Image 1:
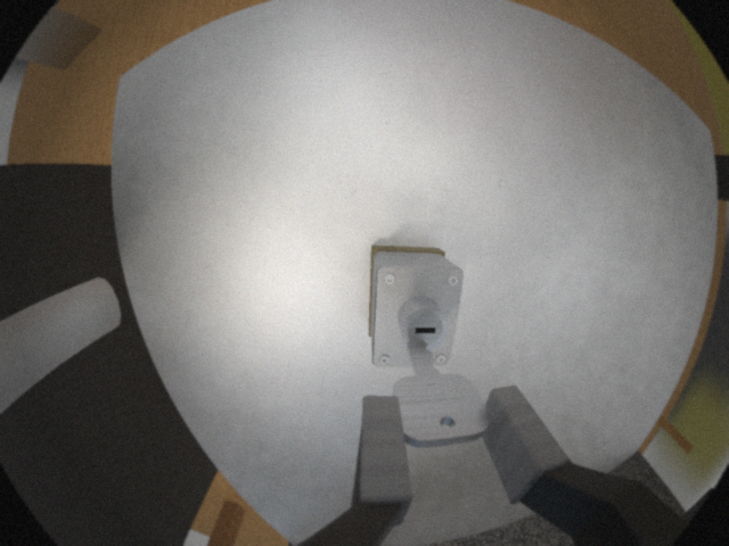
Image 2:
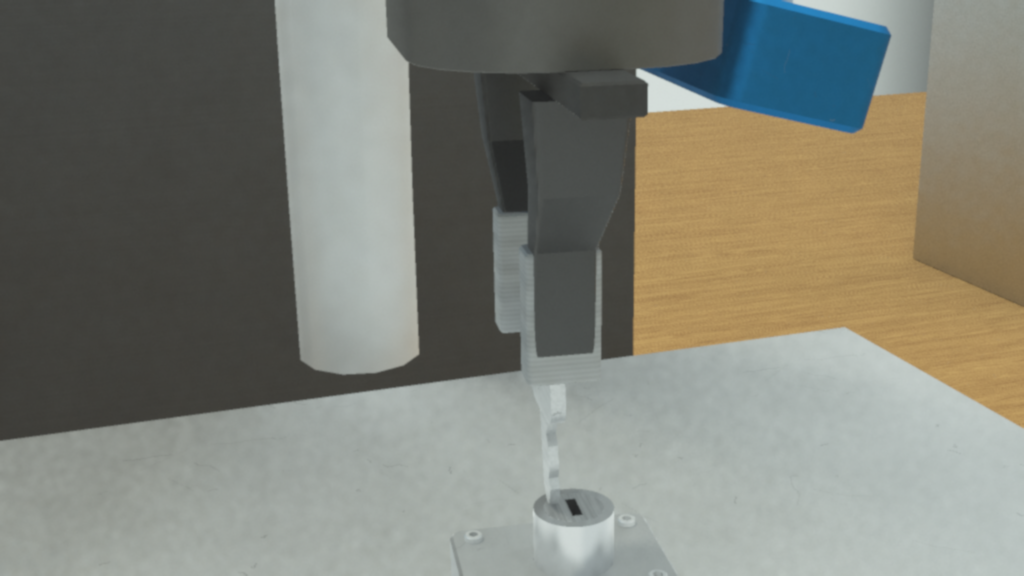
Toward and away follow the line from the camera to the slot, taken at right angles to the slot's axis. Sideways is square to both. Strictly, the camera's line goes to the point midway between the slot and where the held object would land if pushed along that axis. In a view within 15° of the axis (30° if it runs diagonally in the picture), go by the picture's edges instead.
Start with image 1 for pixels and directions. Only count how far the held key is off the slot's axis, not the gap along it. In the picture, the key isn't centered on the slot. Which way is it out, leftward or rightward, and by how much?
Leftward, 4.9 mm

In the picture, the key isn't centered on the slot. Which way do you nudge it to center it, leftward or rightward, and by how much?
Rightward, 4.9 mm

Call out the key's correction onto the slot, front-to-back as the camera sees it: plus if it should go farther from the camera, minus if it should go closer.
-2.3 mm

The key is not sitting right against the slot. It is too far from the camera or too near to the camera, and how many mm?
Too far from the camera, by 2.3 mm.

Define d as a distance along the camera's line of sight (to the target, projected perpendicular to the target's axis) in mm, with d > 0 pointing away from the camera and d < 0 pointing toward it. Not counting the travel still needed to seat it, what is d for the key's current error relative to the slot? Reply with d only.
2.3

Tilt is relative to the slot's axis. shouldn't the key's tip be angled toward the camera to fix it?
no

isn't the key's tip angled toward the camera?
yes

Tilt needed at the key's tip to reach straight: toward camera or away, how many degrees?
Away, 3°
